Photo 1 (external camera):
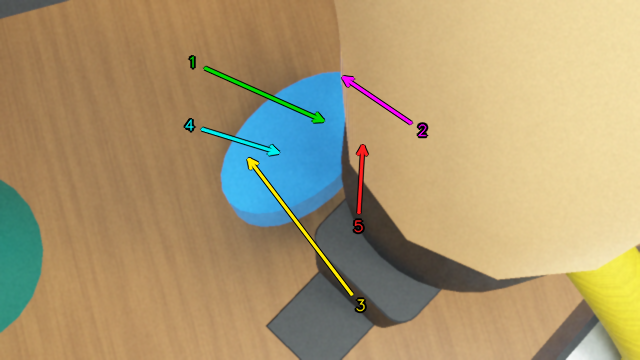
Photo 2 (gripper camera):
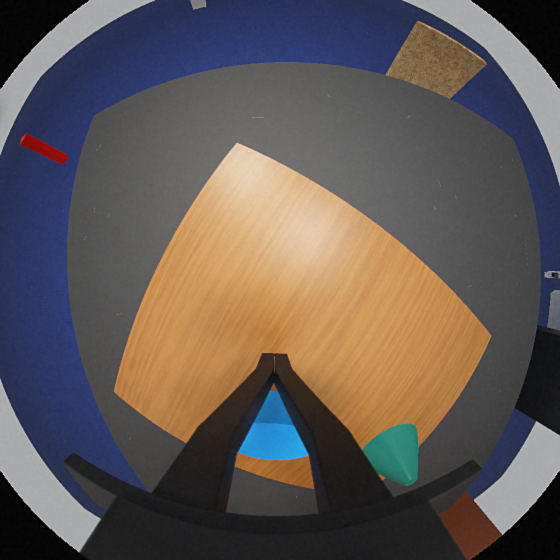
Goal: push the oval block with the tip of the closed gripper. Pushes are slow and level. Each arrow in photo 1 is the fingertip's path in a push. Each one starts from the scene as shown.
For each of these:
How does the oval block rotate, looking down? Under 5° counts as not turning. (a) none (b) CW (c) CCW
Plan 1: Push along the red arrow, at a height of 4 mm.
c
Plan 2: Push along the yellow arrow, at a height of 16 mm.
b
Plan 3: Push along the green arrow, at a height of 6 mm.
b
